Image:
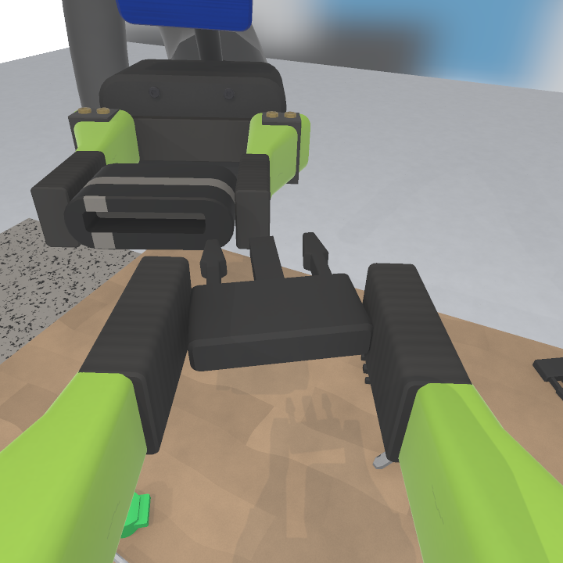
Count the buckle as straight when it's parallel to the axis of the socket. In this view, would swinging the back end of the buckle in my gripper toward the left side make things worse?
No

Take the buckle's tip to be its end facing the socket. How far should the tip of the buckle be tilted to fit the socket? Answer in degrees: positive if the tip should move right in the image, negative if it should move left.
+6°

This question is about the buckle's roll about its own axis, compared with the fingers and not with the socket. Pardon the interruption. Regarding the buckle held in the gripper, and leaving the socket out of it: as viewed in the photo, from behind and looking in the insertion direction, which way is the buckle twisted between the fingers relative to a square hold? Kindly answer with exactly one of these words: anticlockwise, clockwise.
anticlockwise

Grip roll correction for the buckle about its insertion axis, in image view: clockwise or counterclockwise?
clockwise

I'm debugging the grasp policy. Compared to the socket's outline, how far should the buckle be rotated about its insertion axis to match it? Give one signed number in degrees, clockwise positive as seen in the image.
2°

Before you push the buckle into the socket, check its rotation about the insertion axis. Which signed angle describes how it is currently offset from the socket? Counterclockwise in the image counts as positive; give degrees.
+2°

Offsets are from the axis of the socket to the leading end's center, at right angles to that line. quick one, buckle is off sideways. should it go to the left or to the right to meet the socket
to the left

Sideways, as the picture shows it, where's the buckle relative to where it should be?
Too far right

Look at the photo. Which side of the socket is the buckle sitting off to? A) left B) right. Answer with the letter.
B
